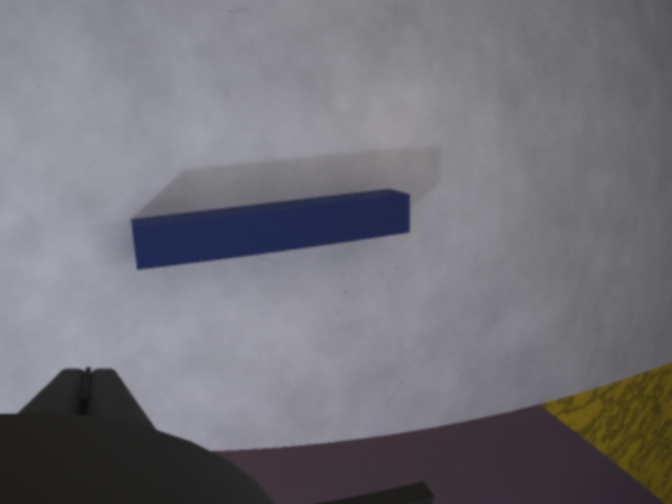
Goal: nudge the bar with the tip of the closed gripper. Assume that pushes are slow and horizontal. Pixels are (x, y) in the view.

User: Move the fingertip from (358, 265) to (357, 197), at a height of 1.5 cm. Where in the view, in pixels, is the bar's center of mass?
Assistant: (277, 226)

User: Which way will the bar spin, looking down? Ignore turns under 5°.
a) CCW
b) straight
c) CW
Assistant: a
